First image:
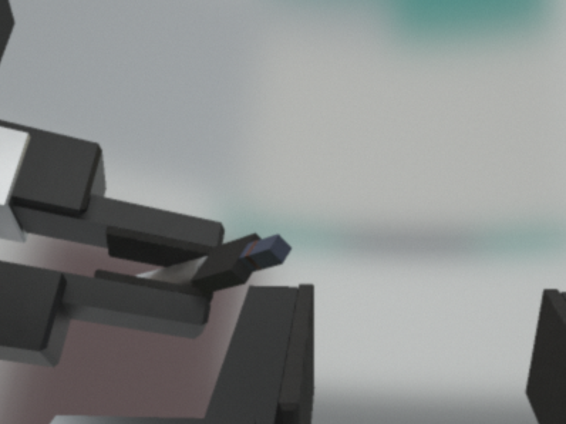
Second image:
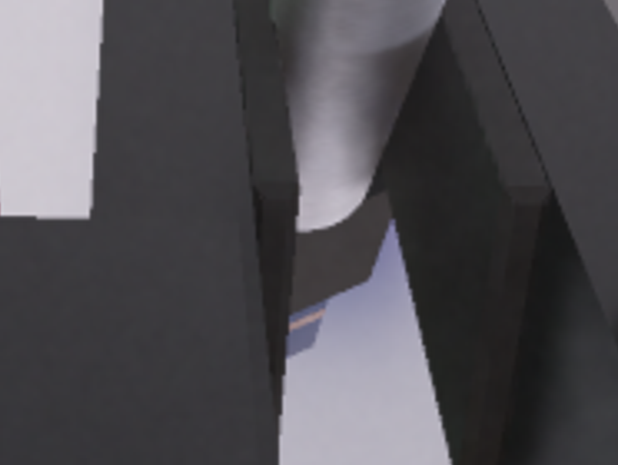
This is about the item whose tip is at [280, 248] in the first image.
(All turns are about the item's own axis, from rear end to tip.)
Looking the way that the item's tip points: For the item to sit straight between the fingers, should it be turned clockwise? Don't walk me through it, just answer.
Yes

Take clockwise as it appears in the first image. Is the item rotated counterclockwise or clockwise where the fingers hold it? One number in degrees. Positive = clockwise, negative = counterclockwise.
24

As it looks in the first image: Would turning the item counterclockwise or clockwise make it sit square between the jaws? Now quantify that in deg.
24 deg counterclockwise

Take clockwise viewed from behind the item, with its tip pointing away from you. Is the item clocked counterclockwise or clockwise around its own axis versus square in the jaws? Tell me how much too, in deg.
24 deg counterclockwise
